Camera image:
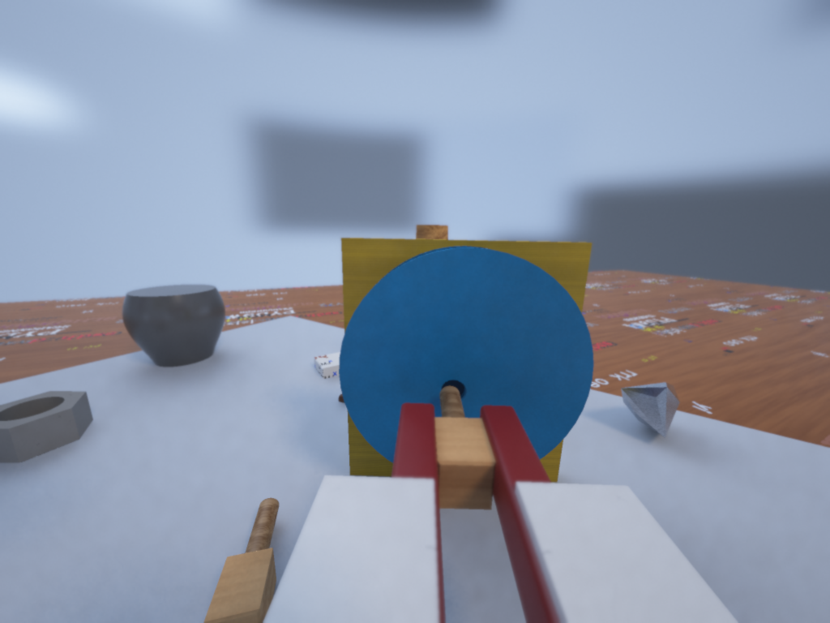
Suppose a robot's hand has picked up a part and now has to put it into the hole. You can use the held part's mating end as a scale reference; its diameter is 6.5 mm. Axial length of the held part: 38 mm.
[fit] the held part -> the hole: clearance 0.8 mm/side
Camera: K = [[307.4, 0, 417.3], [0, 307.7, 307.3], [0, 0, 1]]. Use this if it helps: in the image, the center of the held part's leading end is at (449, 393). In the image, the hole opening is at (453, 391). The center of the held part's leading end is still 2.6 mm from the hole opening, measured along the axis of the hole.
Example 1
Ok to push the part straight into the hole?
No. Shift the part 1 mm right and 1 mm away from the camera. Then slide it straight in.
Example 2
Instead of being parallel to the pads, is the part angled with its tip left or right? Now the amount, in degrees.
0.6° left
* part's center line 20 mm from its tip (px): (455, 432)
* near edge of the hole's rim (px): (451, 380)
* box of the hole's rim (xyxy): [441, 380, 465, 402]
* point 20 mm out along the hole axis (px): (459, 428)
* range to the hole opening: 10.7 cm
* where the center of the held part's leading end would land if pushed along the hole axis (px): (448, 389)
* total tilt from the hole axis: 0.7°
